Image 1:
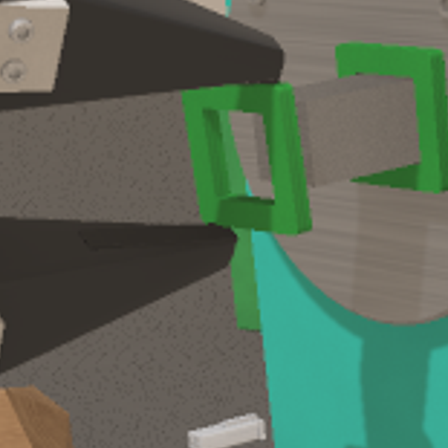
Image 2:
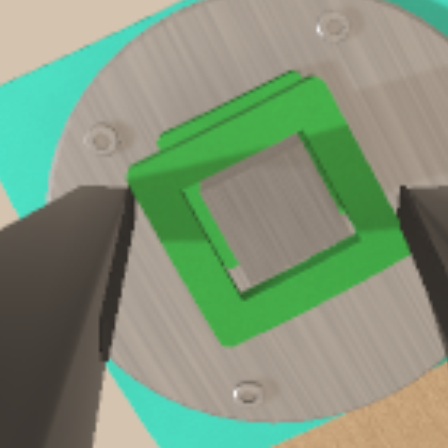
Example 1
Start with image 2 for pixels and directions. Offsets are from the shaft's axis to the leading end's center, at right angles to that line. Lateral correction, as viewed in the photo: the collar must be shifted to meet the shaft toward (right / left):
Right
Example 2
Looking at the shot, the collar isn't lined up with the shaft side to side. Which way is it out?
Left
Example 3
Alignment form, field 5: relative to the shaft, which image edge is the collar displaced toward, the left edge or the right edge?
Left edge
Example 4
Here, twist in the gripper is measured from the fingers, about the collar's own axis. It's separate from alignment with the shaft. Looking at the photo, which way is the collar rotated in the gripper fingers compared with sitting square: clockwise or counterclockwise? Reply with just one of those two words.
counterclockwise
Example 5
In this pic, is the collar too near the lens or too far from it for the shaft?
Too near
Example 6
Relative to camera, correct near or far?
Far
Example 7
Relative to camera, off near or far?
Near
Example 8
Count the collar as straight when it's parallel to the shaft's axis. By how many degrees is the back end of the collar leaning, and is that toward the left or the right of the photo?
2°, toward the right.
